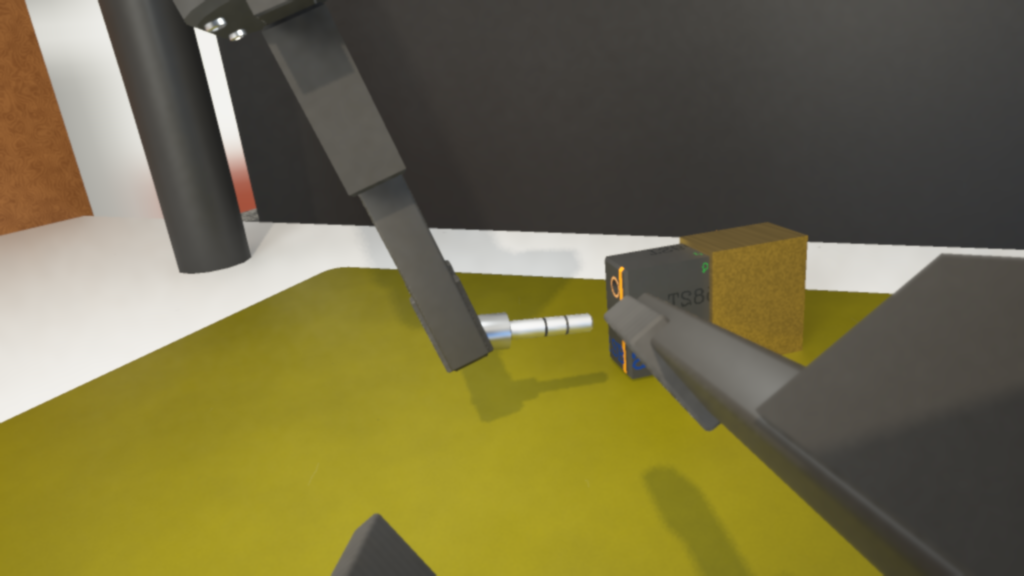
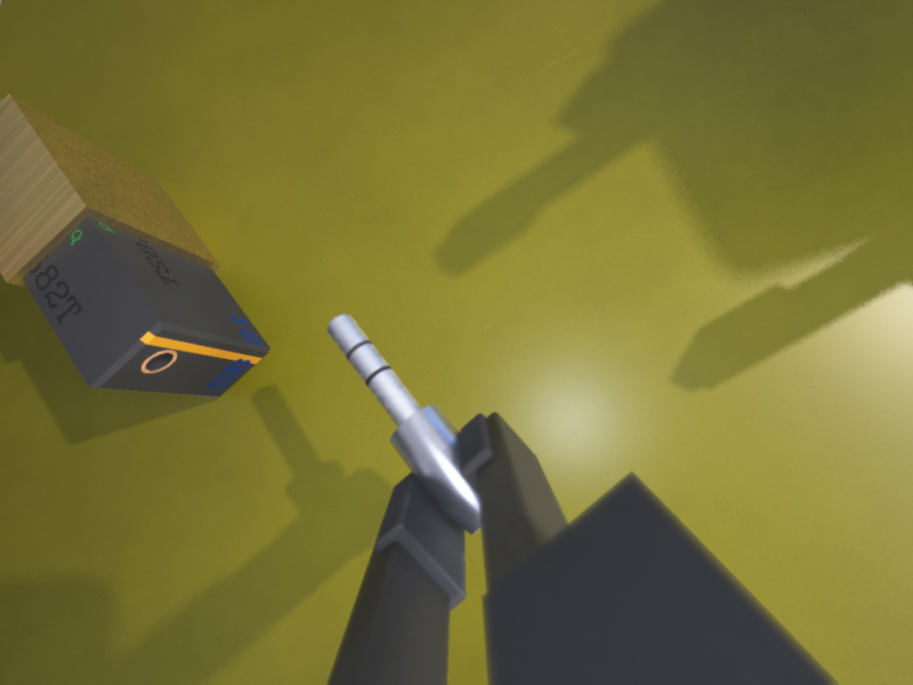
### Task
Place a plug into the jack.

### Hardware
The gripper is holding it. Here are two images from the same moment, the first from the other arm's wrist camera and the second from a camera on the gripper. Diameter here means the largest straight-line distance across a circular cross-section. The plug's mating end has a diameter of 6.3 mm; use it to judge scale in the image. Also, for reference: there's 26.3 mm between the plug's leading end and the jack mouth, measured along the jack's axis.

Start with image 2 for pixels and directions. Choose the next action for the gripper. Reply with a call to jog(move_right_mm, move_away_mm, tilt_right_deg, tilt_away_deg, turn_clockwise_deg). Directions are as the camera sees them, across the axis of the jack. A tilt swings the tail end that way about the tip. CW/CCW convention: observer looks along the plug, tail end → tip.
jog(-37.9, 20.7, 2, 5, 0)

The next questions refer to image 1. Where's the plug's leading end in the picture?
(591, 322)

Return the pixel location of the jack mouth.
(615, 287)

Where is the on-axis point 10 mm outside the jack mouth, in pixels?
(592, 291)

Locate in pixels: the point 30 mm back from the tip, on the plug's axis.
(506, 330)

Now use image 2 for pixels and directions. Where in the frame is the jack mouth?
(159, 361)

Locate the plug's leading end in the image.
(337, 321)

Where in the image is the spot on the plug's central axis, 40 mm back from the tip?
(443, 462)

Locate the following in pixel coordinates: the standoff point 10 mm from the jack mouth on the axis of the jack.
(179, 392)

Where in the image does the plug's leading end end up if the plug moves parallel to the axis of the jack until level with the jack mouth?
(273, 240)

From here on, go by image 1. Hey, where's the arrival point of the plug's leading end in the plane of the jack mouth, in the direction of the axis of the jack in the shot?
(661, 309)
